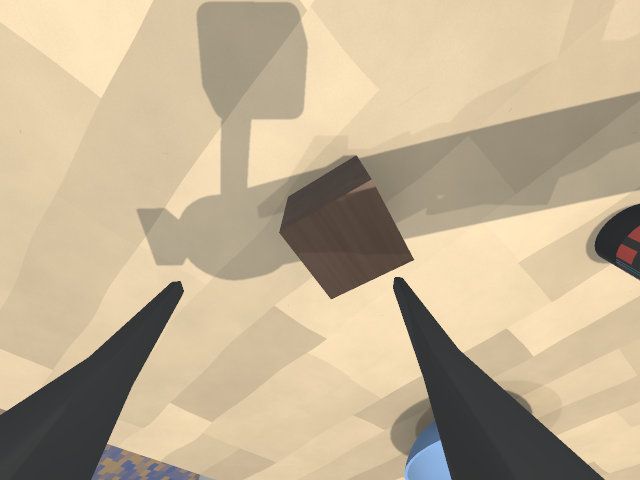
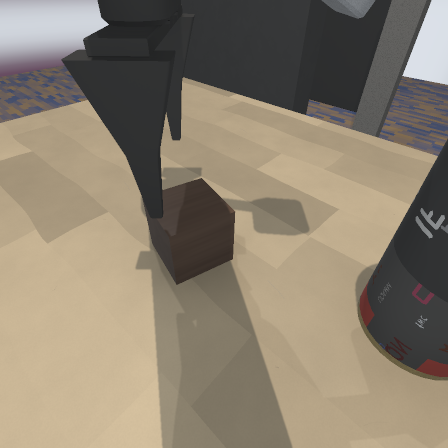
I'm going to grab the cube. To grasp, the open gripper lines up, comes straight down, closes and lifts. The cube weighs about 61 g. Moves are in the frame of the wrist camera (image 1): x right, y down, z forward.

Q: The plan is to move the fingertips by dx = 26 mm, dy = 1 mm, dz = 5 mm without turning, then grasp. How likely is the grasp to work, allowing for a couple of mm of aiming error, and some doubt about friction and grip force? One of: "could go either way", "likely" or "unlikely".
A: unlikely
